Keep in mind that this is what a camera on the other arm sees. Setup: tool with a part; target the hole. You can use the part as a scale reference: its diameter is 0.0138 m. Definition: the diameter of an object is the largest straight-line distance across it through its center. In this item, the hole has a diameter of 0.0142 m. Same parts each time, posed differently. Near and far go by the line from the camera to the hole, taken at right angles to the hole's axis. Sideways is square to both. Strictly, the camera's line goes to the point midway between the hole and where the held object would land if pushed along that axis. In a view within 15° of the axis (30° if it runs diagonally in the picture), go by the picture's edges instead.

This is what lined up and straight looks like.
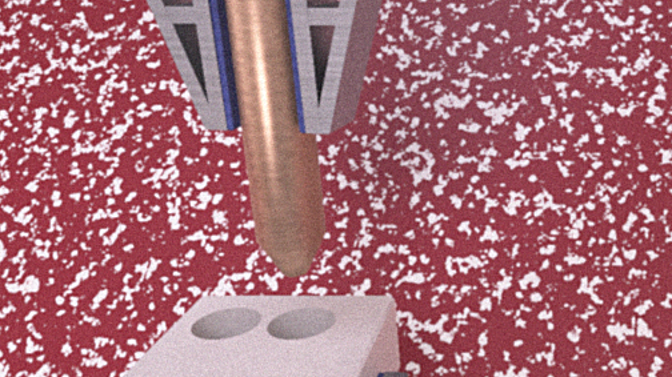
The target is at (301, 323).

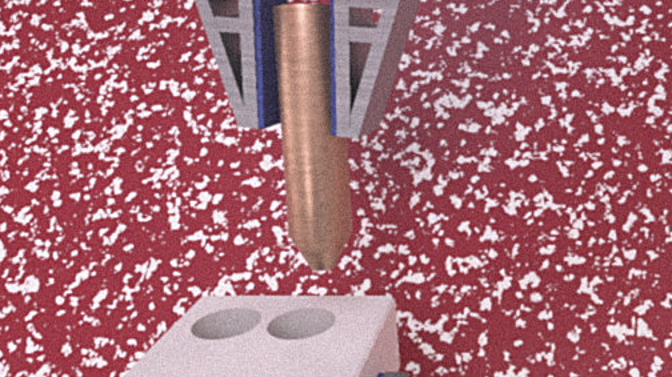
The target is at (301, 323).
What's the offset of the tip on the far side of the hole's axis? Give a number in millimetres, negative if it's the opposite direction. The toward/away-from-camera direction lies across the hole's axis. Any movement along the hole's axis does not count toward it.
10.6
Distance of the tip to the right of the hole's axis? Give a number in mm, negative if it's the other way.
5.7
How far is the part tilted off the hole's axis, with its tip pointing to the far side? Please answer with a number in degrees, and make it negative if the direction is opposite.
-11.4
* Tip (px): (323, 268)
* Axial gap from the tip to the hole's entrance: 7.3 mm
